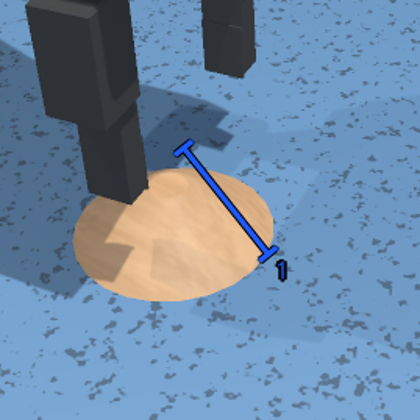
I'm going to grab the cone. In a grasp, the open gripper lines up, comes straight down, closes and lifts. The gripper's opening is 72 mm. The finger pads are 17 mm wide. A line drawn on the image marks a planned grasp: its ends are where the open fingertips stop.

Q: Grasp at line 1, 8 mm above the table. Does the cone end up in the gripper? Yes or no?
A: No
